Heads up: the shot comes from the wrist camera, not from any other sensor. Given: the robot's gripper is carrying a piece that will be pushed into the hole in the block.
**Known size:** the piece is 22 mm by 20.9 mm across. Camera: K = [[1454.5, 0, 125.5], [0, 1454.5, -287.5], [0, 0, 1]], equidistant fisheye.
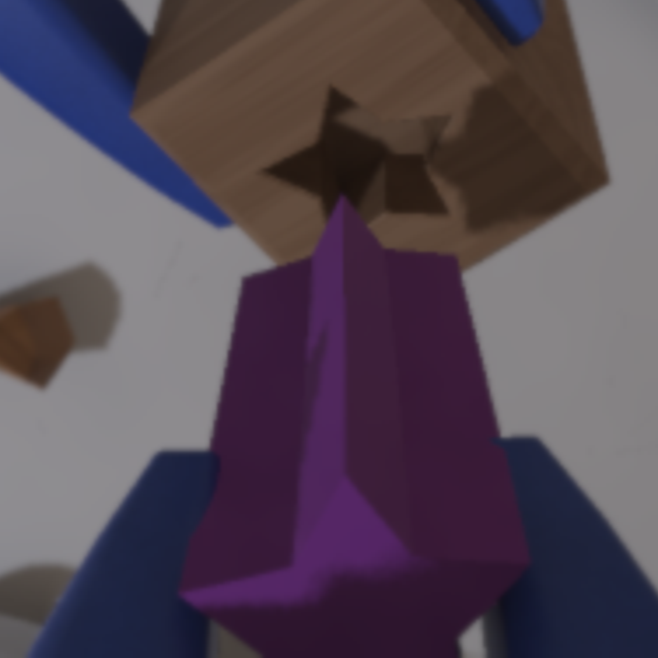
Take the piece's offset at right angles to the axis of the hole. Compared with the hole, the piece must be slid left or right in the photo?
Right
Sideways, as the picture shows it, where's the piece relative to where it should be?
Too far left
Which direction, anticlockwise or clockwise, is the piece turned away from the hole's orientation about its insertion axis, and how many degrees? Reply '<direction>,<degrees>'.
clockwise,14
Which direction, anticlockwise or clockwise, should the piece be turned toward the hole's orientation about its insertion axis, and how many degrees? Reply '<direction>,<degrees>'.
anticlockwise,14
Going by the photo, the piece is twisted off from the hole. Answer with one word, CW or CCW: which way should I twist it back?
CCW
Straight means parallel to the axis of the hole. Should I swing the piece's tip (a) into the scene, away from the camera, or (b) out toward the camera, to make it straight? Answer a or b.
b
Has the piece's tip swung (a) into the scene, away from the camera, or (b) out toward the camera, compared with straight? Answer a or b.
a
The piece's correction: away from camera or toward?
Away from the camera.
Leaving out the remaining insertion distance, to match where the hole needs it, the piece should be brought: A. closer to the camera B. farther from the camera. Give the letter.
B
